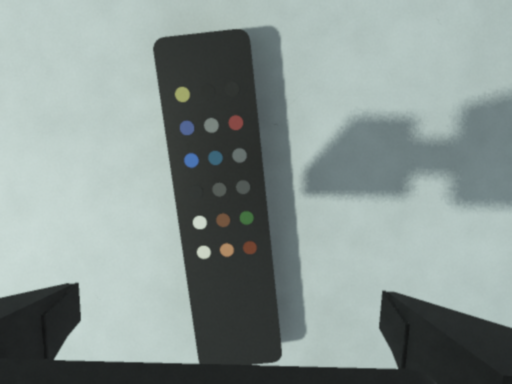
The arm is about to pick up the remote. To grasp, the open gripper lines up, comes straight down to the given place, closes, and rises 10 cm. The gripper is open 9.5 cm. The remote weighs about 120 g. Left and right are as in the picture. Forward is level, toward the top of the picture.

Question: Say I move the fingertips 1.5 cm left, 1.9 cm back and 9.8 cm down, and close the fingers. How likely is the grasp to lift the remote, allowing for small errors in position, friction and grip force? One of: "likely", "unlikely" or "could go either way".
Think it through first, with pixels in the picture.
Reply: Open fingertips: [129, 252] and [300, 256]
Their height above the table: 0.3 cm
Way in: clear.
The fingers overlap it by 1.5 cm from their tips.
Width at the pads: 4.7 cm
Once gripped, the pads press on it head-on.
Weight: about 120 g
Center of mass: [223, 208], 2.8 cm horizontally from the middle of where it's gripped
The pads can hold that.
Answer: likely

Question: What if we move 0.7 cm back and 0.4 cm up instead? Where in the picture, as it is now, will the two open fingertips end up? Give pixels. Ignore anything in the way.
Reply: [76, 329] and [382, 337]
